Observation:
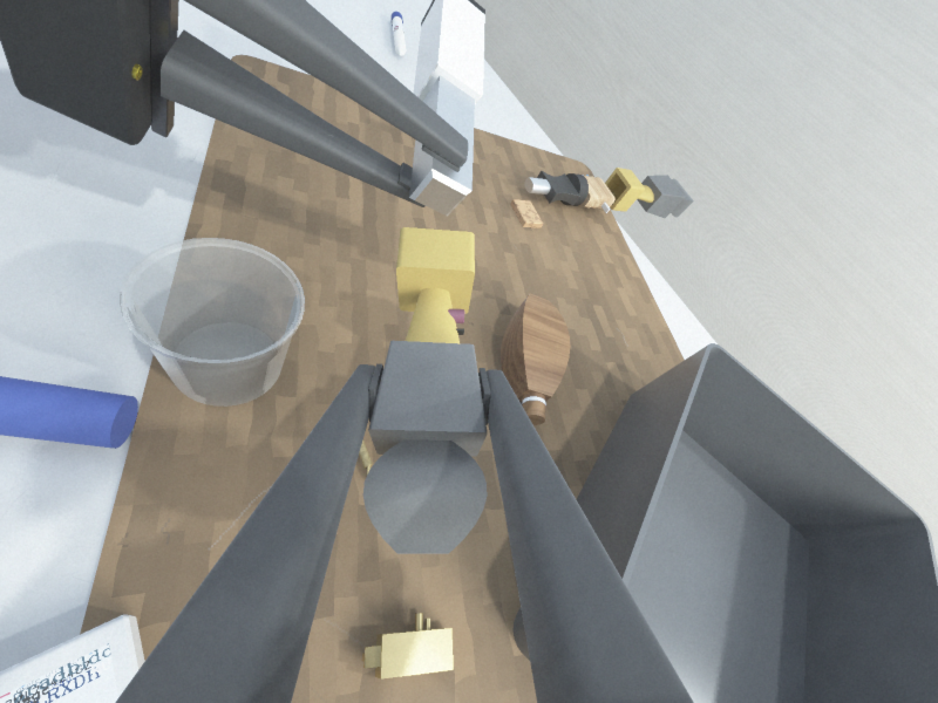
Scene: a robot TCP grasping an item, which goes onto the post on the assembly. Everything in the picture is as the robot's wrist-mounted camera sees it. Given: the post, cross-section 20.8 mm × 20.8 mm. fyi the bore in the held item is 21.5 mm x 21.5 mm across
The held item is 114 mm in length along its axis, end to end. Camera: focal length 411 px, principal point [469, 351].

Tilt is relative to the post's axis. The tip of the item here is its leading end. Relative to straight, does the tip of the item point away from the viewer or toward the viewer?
away
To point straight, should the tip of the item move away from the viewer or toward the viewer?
toward
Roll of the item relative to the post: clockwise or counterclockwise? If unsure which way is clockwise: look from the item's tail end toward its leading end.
Counterclockwise
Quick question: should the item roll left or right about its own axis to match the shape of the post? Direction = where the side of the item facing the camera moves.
Right
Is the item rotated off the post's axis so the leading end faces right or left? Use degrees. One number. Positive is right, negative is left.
-1
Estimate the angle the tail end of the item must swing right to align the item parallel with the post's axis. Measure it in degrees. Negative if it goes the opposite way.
-1
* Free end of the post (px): [439, 197]
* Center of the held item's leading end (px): [436, 254]
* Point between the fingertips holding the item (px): [430, 380]
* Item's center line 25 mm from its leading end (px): [434, 302]
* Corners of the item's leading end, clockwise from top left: [399, 226], [474, 231], [467, 278], [403, 274]
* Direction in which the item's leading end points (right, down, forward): [0.00, -0.88, 0.48]
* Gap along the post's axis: 0.0312 m
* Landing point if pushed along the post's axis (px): [440, 197]
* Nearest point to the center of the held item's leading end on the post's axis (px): [435, 254]
